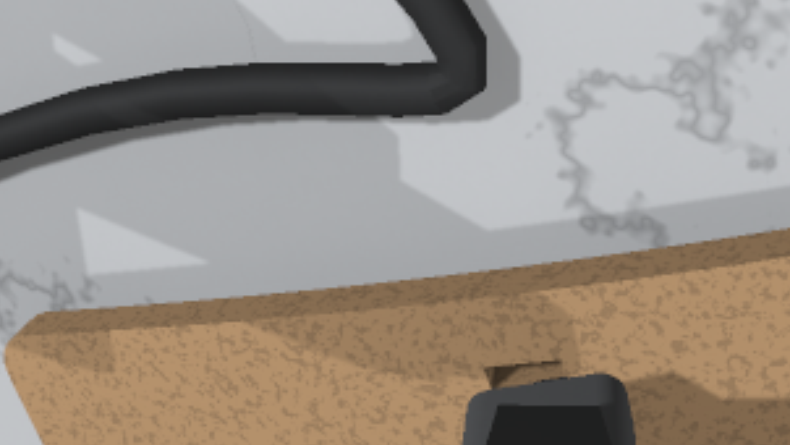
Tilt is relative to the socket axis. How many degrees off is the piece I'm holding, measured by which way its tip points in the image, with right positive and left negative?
-9°

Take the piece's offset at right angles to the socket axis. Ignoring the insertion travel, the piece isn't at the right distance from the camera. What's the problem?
It's too close to the camera.

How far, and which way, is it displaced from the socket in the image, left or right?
2.9 mm right

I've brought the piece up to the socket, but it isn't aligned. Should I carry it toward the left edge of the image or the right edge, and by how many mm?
The left edge, 2.9 mm

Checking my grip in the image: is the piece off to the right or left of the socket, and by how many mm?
Right, 2.9 mm
